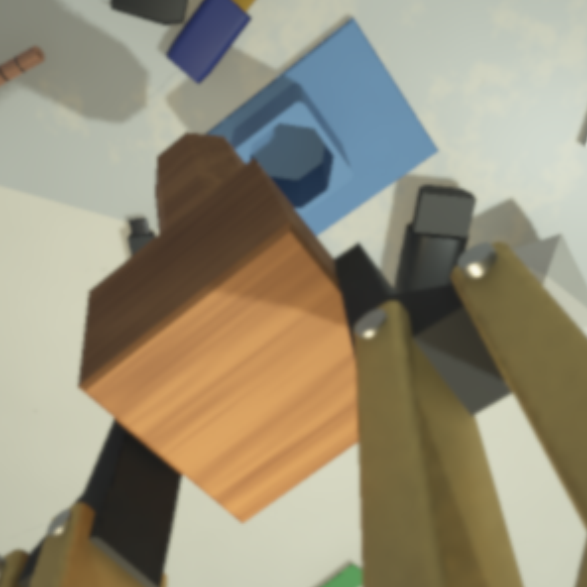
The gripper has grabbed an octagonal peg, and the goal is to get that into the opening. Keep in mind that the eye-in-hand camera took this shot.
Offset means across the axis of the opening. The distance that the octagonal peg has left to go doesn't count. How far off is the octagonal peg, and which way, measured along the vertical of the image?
2.9 mm toward the top

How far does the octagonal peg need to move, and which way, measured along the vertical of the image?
2.9 mm toward the bottom

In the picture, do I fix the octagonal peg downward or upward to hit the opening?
Fix it downward in the picture.

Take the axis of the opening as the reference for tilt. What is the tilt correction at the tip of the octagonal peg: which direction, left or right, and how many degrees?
Right, 10°

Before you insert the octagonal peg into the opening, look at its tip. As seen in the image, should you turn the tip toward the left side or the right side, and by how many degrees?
The right side, 10 degrees

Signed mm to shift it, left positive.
-29.5 mm
